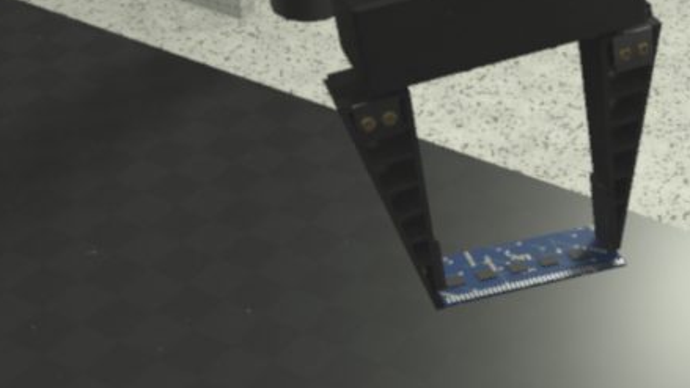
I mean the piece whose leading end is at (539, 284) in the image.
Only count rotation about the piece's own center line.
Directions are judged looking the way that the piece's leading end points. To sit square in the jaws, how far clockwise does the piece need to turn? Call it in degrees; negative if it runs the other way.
7.2
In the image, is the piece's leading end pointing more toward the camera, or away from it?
Toward
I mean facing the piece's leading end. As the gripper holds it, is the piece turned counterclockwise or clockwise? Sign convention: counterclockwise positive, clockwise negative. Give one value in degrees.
-7.2
